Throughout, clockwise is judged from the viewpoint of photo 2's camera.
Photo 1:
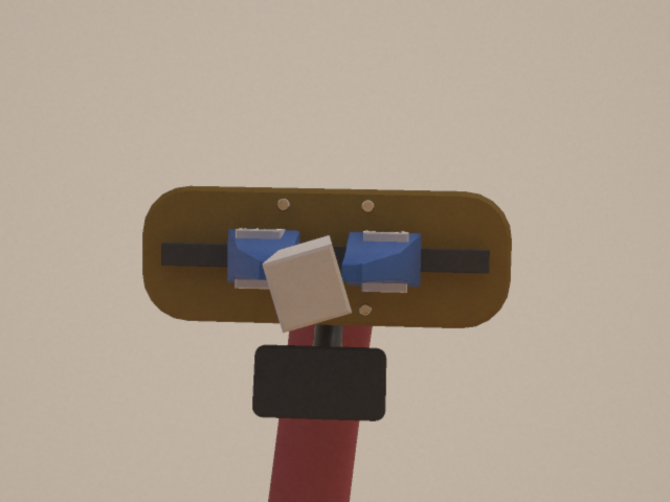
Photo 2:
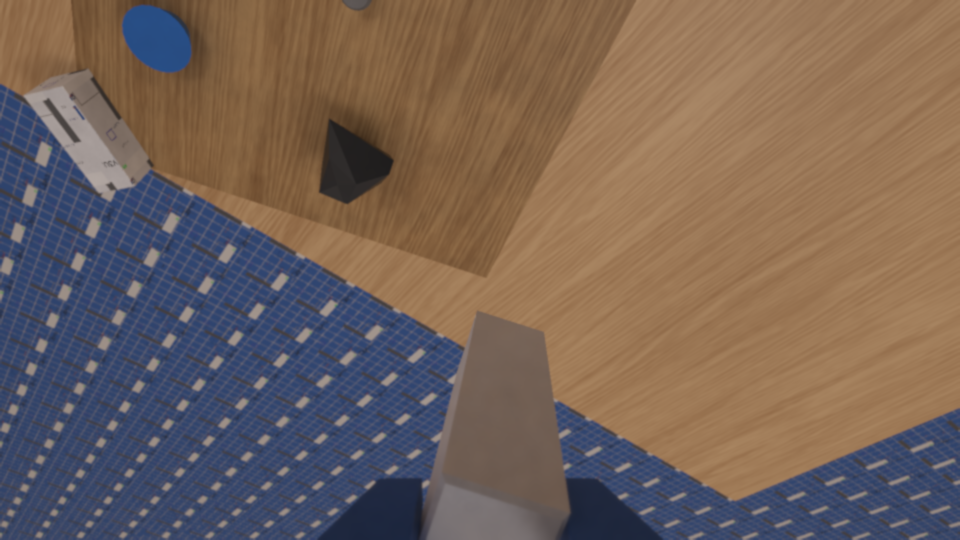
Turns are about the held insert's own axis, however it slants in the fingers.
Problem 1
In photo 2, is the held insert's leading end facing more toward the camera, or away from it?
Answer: Away
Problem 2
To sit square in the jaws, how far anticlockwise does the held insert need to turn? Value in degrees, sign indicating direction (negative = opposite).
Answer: 18
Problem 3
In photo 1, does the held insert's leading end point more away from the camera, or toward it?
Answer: Toward
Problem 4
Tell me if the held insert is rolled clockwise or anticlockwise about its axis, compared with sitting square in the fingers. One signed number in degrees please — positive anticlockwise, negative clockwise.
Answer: -18
